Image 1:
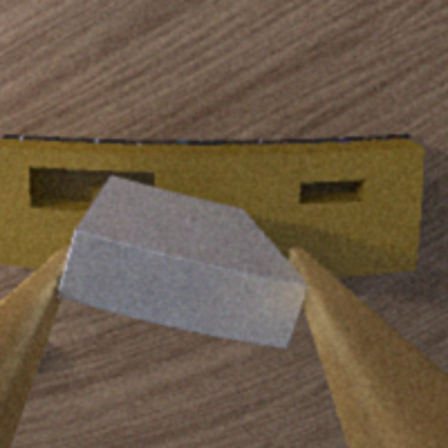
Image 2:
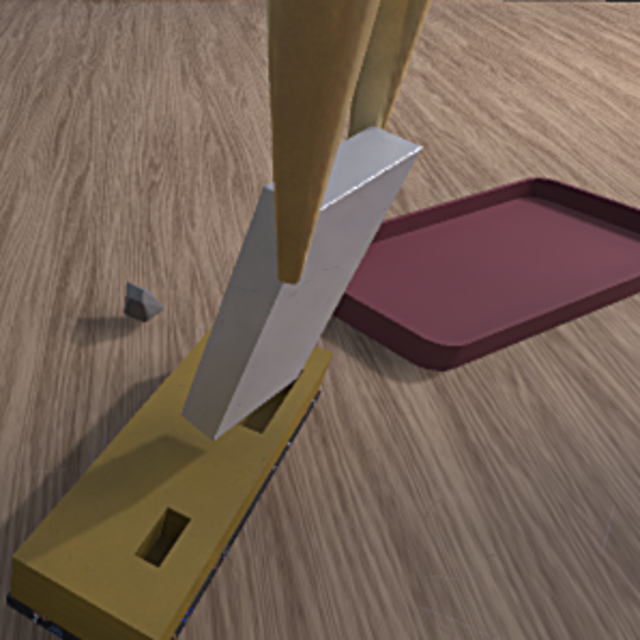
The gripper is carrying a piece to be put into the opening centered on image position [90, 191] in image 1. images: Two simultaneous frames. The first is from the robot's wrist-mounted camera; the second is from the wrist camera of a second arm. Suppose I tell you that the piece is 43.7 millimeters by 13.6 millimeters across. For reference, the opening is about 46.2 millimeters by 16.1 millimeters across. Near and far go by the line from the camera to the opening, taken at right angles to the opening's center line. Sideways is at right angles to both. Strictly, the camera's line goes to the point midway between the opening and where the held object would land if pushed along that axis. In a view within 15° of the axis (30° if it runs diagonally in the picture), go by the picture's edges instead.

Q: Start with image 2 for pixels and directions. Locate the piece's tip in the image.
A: (240, 396)
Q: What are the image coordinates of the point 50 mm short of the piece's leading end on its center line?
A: (293, 279)
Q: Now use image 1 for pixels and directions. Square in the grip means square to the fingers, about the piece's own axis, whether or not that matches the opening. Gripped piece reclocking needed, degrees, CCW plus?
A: +15°
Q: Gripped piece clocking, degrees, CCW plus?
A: -15°
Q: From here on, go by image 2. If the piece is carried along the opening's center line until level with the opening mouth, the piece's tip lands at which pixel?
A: (227, 436)
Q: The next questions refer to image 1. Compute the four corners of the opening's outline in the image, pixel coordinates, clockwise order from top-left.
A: (28, 166), (154, 172), (154, 215), (30, 207)
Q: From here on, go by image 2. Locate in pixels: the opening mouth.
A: (262, 392)
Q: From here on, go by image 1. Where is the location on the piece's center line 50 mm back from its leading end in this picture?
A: (177, 250)
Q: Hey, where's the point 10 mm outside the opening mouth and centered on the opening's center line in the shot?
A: (83, 198)
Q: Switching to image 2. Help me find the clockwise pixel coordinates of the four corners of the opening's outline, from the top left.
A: (263, 355), (304, 369), (262, 434), (218, 416)
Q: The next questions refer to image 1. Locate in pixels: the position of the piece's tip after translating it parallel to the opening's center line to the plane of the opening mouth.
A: (177, 198)
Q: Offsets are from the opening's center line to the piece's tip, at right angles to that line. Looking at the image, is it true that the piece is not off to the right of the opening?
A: No
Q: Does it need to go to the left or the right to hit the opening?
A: left
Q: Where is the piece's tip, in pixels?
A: (171, 212)
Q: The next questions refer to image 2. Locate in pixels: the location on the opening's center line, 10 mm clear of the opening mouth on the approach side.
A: (269, 370)
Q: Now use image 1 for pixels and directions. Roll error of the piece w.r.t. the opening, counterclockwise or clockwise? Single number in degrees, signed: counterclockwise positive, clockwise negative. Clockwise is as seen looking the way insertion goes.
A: -15
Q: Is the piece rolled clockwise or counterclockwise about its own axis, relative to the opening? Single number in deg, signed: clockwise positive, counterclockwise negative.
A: 15
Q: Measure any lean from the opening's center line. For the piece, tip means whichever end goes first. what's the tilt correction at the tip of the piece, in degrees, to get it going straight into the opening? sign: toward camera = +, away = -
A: +10°
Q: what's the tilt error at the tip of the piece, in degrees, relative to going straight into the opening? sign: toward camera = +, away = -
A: -10°
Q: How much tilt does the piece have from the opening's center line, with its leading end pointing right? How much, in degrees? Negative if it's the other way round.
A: -3
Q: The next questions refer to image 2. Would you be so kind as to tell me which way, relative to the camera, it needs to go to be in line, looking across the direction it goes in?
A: Away from the camera
